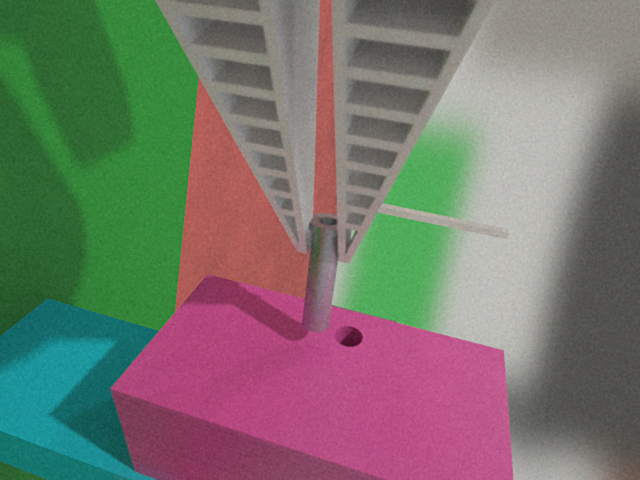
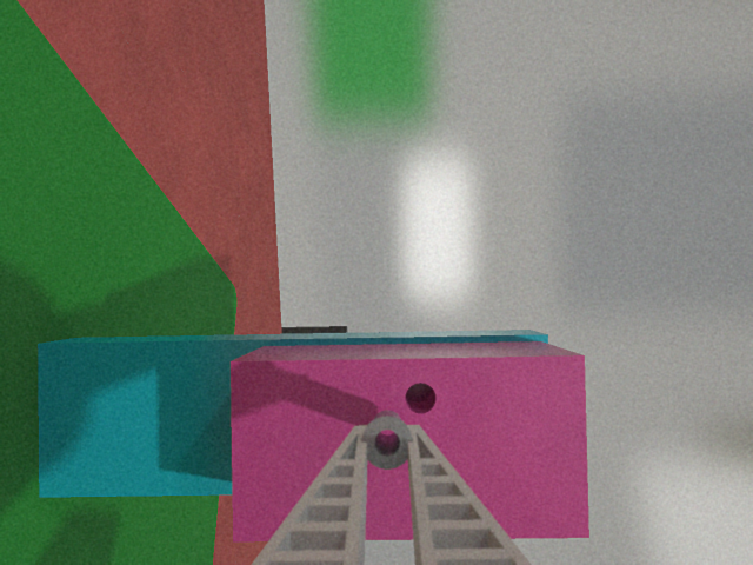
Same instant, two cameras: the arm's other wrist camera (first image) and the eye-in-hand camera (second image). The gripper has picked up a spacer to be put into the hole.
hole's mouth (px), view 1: [348, 336]
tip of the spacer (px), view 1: [315, 324]
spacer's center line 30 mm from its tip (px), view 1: [327, 234]
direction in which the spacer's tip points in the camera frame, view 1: [-0.11, 0.89, 0.43]
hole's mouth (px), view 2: [420, 398]
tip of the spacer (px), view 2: [387, 424]
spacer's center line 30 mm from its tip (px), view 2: [387, 440]
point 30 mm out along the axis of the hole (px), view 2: [429, 425]
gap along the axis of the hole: 7.2 mm
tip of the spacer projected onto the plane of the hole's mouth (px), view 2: [387, 418]
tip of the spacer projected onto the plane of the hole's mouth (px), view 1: [313, 340]
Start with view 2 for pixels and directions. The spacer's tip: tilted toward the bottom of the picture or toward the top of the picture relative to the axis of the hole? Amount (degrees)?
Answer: down, 8.3°
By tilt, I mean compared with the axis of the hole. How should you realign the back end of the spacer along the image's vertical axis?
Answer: Tilt it down
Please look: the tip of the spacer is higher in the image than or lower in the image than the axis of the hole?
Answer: lower
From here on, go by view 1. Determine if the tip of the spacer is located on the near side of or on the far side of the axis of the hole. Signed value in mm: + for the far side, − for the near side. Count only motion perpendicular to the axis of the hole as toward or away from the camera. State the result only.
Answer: -3.9
